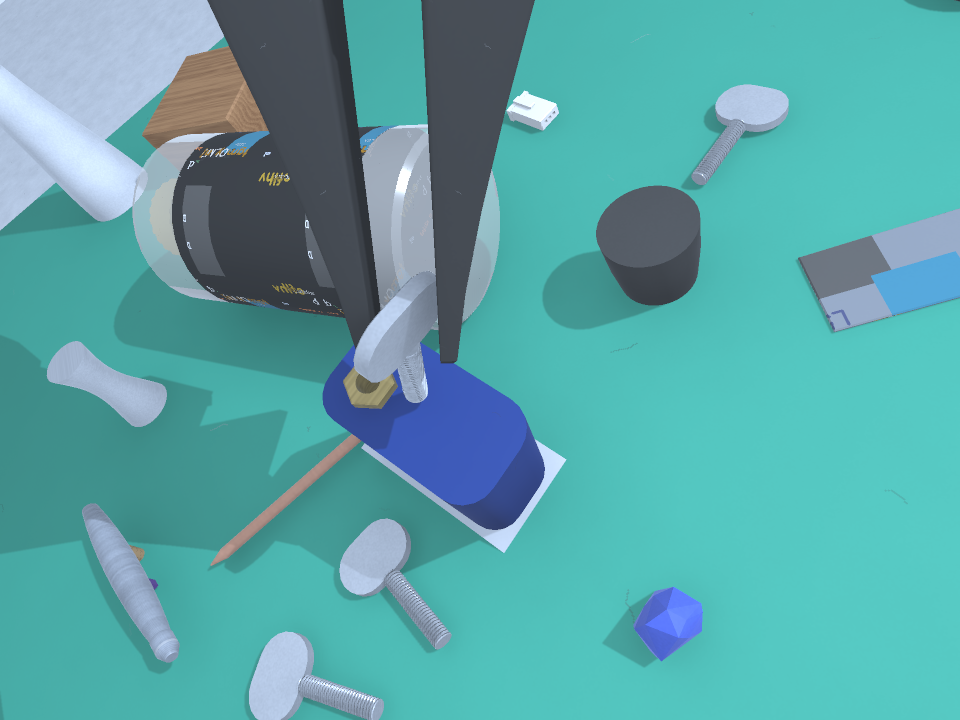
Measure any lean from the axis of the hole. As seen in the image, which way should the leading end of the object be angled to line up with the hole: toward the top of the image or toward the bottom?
top
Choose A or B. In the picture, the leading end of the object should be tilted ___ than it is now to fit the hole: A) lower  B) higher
B
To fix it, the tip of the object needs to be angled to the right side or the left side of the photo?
It needs to be angled to the right side.
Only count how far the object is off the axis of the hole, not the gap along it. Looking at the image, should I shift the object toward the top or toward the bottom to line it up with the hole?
Shift it toward the top of the image.
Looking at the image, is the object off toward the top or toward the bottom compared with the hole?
It's off toward the bottom of the image.
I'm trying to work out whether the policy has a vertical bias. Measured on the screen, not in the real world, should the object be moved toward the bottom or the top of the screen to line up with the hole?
Top
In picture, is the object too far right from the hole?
Yes
